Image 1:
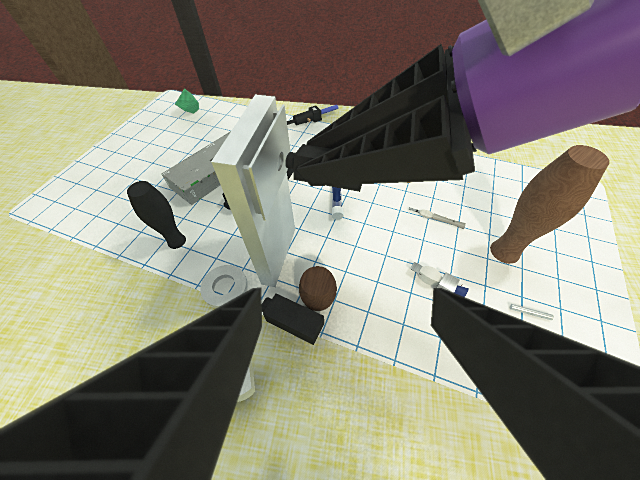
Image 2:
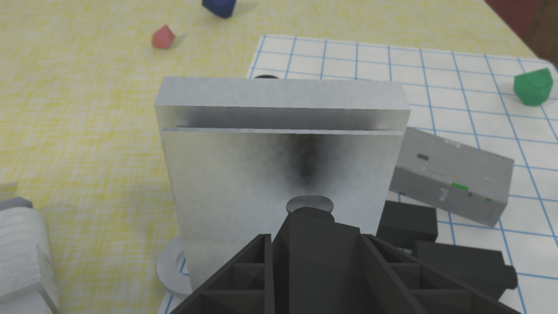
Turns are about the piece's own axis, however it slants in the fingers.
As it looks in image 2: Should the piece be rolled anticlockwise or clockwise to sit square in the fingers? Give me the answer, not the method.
anticlockwise

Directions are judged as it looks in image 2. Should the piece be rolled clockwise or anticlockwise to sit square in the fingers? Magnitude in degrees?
17° anticlockwise

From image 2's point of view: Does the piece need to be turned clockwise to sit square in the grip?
no

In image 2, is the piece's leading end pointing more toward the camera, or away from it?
away

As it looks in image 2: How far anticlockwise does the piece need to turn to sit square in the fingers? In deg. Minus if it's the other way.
17
